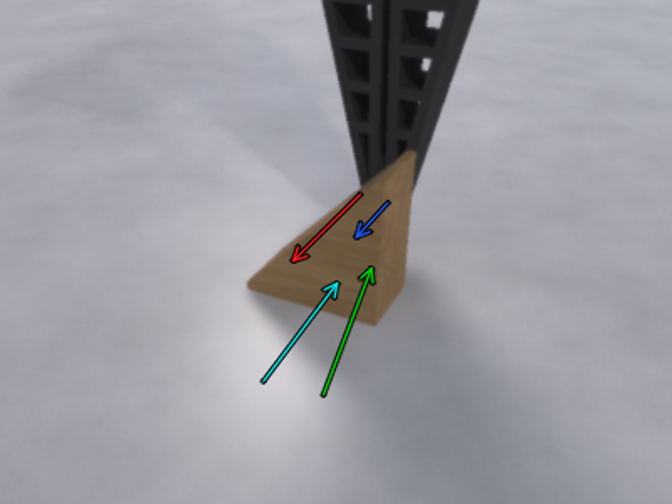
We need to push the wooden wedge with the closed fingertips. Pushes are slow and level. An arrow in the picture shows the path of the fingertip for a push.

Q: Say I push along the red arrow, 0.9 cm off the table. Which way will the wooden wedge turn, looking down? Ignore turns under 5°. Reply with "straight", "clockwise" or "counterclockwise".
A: counterclockwise
